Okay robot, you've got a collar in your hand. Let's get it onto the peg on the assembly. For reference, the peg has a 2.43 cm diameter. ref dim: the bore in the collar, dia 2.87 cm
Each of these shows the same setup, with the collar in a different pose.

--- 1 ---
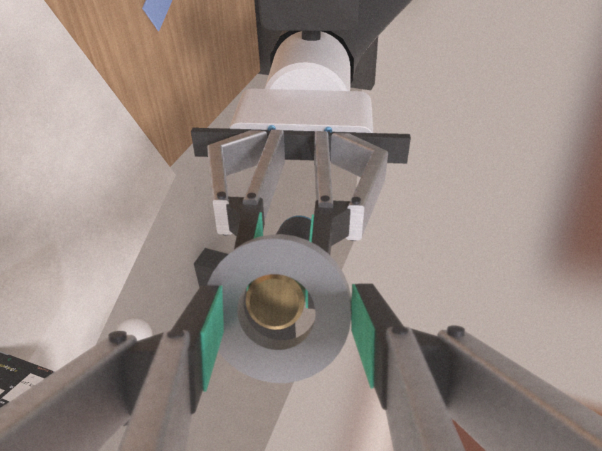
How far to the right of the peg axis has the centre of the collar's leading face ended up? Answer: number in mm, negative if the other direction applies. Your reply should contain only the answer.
+2
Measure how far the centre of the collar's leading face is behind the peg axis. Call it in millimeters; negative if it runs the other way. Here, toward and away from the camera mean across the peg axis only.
-5
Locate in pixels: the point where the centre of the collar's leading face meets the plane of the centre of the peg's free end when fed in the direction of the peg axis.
(284, 293)
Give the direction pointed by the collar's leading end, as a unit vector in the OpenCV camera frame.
[0.12, -0.15, 0.98]
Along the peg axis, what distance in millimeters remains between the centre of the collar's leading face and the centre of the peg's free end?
13 mm

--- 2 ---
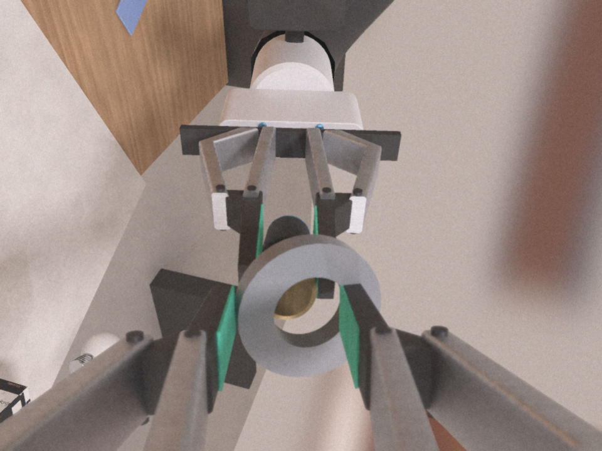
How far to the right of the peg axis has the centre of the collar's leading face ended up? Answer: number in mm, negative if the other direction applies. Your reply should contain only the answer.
+7
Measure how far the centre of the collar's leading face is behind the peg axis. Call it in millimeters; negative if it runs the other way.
+1
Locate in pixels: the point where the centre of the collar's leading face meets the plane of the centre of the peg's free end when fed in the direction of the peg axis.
(304, 294)
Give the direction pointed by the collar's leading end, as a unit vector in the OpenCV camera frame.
[-0.27, -0.33, 0.90]
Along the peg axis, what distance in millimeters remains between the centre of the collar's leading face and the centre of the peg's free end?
9 mm

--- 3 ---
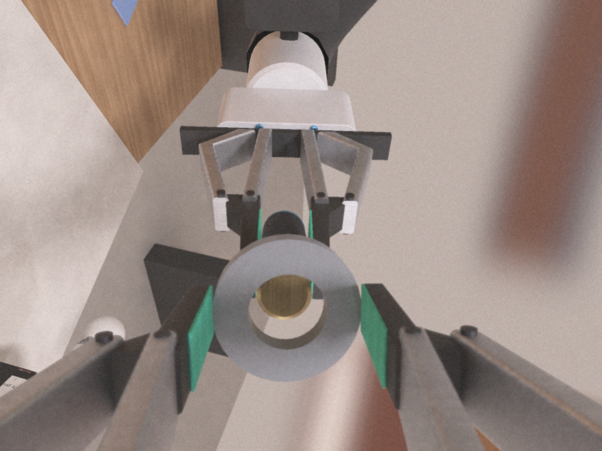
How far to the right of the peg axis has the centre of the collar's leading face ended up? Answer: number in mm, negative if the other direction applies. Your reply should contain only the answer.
+1
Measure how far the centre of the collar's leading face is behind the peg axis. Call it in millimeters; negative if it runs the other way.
-5
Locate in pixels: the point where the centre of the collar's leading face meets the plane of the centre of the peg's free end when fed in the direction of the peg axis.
(285, 283)
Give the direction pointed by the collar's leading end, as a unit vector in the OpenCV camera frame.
[-0.09, -0.19, 0.98]
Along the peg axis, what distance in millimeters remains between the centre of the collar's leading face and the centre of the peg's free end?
26 mm

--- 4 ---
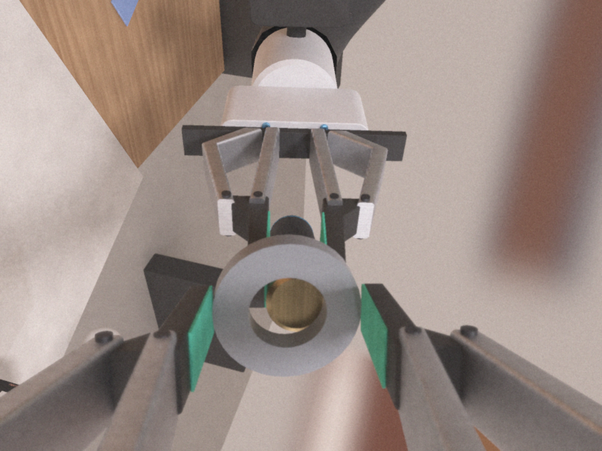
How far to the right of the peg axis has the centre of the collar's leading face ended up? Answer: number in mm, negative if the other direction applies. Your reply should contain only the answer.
-4
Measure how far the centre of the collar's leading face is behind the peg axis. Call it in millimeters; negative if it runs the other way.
-3
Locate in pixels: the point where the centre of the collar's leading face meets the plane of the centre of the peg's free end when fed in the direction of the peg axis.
(286, 296)
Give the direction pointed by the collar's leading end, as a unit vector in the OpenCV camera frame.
[-0.10, -0.34, 0.94]
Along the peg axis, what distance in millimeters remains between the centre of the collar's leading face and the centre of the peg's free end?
6 mm

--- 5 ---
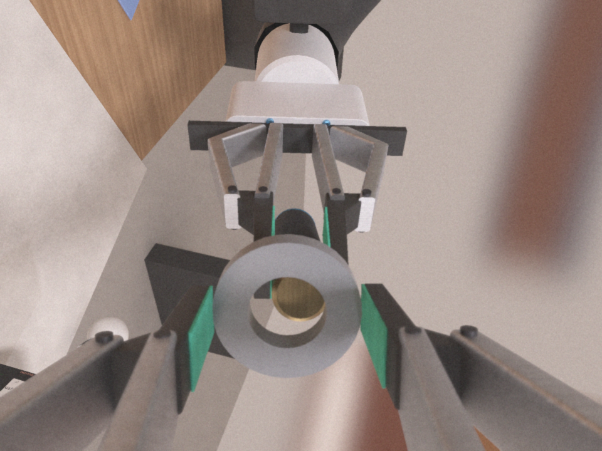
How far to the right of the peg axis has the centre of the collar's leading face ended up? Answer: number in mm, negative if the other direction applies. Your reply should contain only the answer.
-5
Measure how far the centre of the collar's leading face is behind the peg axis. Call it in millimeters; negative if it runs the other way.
-3
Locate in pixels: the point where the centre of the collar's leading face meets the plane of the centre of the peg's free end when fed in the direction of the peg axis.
(287, 288)
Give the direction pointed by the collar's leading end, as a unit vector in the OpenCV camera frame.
[-0.01, -0.30, 0.95]
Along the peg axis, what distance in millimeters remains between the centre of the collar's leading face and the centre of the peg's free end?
16 mm

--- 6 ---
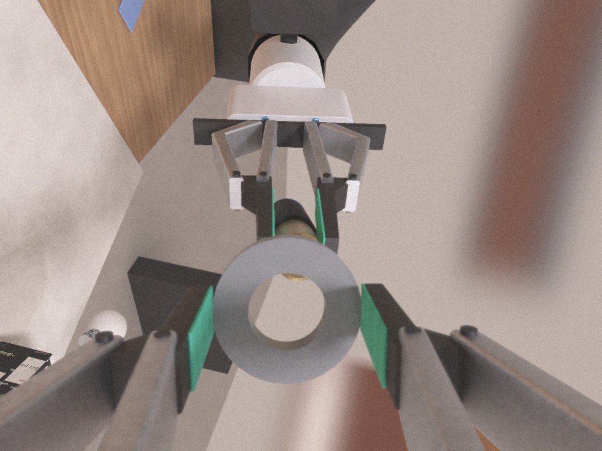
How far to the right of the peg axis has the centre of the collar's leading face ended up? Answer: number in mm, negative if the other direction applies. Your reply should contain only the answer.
-9
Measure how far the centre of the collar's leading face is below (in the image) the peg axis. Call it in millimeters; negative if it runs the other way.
+6
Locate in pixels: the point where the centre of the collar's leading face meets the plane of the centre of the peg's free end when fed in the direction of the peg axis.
(281, 269)
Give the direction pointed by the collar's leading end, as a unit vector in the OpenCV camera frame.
[-0.06, -0.11, 0.99]
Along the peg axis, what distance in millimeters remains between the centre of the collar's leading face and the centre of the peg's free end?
Can't tell exactly when looking along the axis: roughly 37 to 63 mm. A side view would settle it.

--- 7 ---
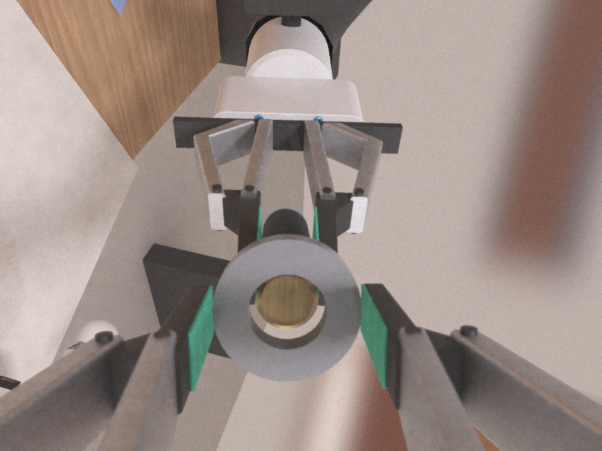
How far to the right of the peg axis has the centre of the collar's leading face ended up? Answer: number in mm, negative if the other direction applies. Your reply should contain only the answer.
0
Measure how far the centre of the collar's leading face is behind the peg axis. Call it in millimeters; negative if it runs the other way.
0
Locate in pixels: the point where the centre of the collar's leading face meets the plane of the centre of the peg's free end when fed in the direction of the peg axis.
(287, 301)
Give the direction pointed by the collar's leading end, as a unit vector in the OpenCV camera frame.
[-0.03, -0.19, 0.98]
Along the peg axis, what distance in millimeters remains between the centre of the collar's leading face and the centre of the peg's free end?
3 mm

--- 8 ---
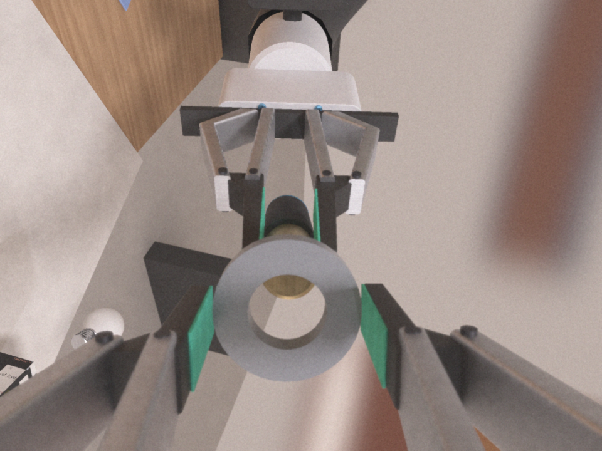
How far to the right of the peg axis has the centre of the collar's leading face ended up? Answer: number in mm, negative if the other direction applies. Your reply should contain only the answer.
-1
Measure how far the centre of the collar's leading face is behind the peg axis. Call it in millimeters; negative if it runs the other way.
+7
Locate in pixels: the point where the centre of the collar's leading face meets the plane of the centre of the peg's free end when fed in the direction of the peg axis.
(287, 288)
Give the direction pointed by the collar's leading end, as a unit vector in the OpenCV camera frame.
[-0.03, -0.19, 0.98]
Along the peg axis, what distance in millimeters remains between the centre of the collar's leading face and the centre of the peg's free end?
18 mm
